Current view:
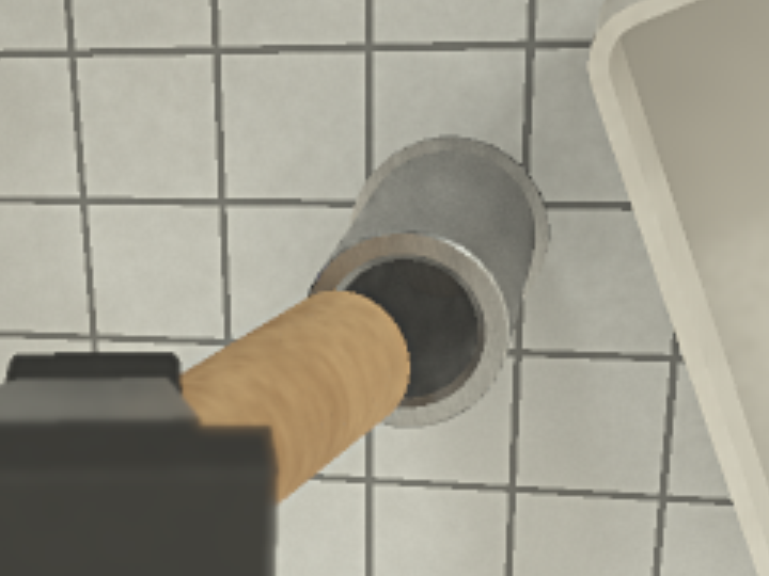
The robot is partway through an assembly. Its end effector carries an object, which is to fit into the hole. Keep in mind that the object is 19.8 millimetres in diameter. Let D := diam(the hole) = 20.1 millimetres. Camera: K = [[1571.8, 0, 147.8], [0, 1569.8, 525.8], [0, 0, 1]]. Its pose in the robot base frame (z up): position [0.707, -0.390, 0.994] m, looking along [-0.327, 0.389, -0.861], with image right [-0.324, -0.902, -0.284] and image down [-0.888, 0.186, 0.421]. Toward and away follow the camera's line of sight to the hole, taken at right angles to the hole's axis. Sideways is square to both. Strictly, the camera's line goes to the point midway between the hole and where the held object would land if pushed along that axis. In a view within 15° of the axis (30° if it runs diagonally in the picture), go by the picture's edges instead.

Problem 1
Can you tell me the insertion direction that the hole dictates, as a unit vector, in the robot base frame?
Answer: [0.00, 0.00, -1.00]
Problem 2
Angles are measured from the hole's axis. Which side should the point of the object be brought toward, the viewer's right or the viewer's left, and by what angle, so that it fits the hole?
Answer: The viewer's left, 13.4°
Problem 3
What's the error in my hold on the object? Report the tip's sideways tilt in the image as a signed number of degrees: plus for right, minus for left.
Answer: 13.4°
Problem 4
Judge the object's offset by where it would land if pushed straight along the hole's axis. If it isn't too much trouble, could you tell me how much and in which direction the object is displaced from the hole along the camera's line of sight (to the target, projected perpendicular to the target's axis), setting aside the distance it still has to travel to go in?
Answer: 5.5 mm away from the camera
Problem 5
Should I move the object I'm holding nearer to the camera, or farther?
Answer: I should move it nearer.
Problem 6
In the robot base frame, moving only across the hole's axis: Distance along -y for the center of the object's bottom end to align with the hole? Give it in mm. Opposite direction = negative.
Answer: 7.6
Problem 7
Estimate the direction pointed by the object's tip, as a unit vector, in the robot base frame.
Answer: [-0.09, -0.23, -0.97]
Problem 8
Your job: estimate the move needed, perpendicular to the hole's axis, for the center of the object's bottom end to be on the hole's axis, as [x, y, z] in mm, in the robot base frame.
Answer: [0.6, -7.6, 0.0]
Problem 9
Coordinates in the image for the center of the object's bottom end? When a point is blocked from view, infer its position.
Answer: (348, 356)
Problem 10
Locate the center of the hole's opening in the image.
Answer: (403, 332)
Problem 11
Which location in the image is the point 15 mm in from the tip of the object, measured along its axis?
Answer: (300, 389)
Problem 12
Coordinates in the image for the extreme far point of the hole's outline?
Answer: (373, 392)
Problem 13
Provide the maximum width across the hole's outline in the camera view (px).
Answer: 146 px
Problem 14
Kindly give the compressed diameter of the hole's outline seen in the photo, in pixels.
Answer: 137 px
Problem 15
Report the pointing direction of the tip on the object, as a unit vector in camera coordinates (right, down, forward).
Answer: [0.51, -0.37, 0.77]
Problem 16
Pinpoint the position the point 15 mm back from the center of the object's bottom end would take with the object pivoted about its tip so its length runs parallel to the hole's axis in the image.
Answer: (328, 393)
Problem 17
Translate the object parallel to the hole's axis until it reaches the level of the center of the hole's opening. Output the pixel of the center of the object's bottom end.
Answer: (352, 349)
